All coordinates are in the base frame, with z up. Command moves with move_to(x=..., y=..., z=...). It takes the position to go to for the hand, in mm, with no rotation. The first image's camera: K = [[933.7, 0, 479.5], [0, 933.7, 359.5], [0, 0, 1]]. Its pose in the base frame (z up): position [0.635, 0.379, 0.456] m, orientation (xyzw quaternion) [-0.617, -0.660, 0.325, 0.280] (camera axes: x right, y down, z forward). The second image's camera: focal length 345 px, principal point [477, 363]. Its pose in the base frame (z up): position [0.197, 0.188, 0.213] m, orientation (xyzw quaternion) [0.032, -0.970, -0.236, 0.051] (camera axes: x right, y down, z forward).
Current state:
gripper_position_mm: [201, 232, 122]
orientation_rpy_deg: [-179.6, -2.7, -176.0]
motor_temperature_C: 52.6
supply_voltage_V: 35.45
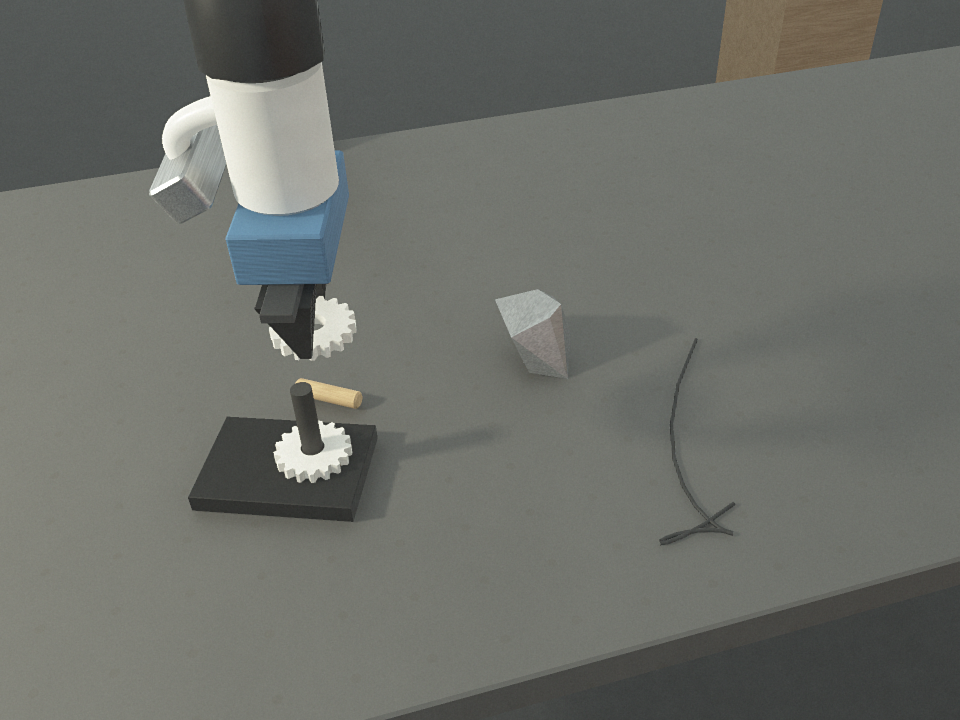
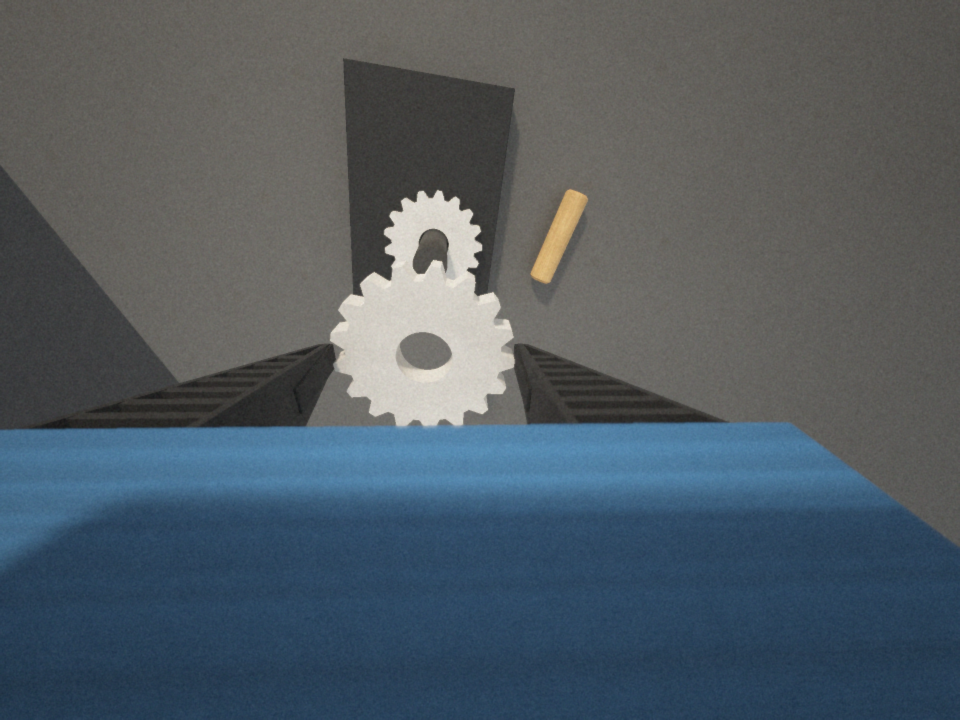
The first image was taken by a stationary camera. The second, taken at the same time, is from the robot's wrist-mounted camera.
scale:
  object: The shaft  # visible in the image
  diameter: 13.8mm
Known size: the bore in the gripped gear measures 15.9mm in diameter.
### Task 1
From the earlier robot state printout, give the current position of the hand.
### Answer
[201, 232, 122]
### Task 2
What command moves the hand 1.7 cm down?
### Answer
move_to(x=201, y=232, z=105)
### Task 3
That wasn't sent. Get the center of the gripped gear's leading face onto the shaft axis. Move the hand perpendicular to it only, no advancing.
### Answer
move_to(x=202, y=217, z=122)
